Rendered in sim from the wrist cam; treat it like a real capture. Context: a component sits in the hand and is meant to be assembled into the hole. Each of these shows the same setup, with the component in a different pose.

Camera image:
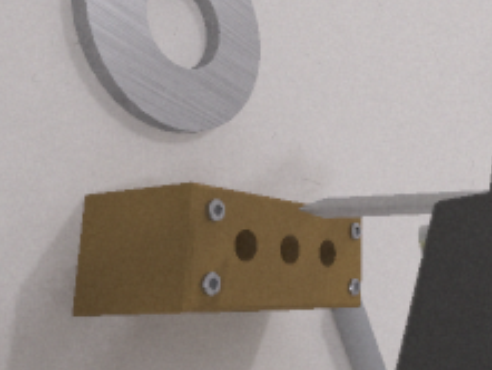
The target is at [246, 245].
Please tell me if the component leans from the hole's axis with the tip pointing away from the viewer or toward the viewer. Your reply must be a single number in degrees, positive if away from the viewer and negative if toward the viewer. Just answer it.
-1
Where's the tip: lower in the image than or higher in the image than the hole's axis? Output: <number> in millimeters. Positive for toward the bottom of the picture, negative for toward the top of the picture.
-7.0
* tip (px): [299, 209]
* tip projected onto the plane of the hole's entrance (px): [247, 214]

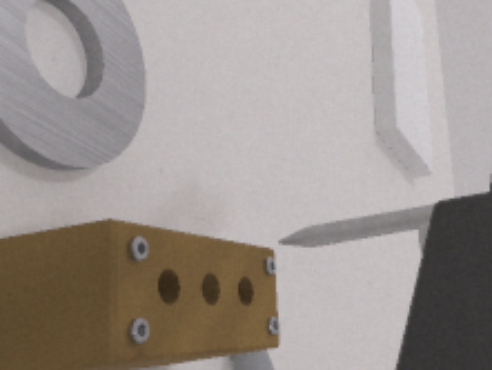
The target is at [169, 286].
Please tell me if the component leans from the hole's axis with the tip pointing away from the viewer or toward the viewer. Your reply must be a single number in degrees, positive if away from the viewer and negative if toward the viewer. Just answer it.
0
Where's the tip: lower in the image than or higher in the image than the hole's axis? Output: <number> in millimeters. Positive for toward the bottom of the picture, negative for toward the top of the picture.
-5.2
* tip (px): [278, 242]
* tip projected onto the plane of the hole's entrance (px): [172, 260]

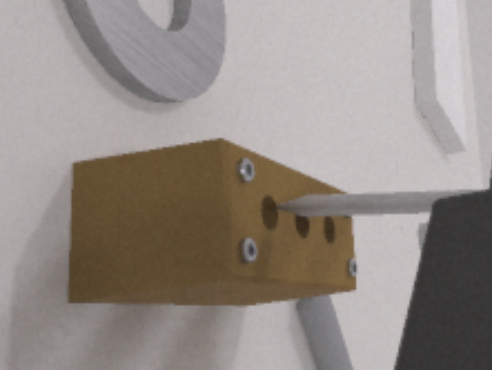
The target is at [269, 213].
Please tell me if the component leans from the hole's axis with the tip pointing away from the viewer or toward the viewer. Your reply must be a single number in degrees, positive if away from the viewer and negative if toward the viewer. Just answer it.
1
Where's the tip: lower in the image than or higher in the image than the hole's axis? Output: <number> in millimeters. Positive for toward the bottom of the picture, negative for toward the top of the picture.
-1.0
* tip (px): [276, 207]
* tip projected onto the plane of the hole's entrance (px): [273, 207]

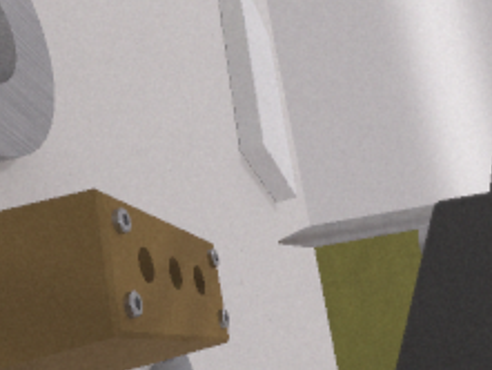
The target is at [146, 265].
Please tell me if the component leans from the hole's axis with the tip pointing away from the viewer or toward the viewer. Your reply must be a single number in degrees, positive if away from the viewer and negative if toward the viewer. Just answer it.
15
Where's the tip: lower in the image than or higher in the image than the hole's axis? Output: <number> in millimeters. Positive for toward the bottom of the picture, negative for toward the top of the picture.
2.2
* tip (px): [278, 242]
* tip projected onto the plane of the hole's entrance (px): [156, 274]

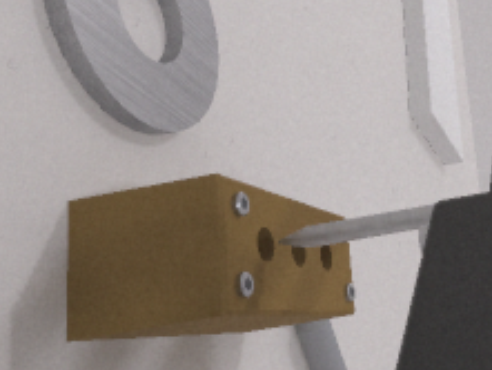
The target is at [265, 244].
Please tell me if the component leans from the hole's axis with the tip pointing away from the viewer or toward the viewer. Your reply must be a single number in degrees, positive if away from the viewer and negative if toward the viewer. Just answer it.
0
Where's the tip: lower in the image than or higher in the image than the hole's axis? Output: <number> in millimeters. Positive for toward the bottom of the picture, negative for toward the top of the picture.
0.0
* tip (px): [278, 242]
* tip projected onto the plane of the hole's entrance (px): [265, 244]

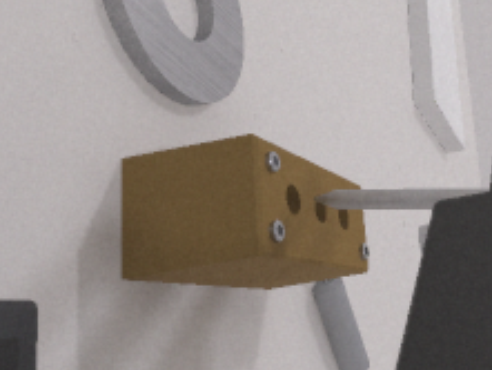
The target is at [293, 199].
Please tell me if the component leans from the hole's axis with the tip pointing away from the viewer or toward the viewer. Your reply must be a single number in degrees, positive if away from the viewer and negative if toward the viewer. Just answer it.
19
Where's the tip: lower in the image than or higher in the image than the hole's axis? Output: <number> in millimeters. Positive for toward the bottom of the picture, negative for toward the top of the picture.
0.7
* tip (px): [314, 199]
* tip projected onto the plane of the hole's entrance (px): [291, 203]

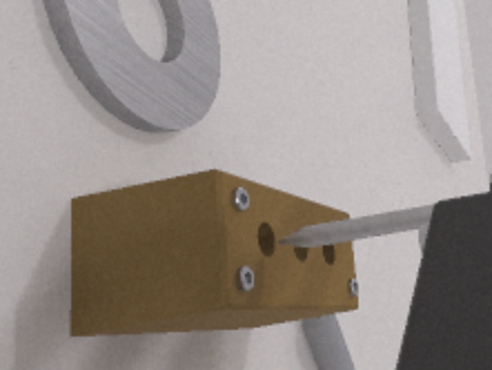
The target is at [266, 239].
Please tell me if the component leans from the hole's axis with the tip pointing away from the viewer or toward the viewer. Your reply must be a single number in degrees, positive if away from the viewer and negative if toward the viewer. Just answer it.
-1
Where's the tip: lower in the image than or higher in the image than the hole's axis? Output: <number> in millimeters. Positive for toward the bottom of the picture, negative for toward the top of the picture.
1.1
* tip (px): [278, 242]
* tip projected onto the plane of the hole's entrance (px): [265, 244]

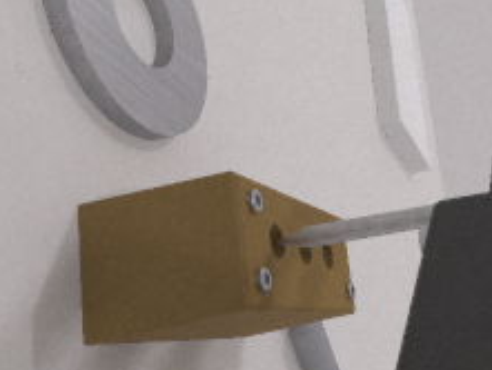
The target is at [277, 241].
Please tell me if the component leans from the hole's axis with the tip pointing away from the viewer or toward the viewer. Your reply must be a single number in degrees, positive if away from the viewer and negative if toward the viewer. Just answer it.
4
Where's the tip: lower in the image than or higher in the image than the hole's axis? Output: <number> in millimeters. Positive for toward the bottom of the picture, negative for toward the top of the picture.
0.2
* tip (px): [278, 242]
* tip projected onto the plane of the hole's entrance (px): [274, 243]
